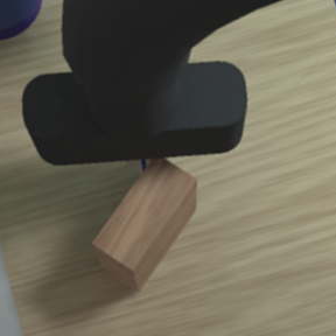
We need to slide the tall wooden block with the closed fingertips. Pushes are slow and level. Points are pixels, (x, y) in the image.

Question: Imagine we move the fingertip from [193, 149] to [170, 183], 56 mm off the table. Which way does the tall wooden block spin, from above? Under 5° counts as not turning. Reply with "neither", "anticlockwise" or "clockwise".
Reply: neither

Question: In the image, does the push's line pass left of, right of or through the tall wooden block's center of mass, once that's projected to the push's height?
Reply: Through it

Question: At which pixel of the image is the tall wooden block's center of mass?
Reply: [147, 225]
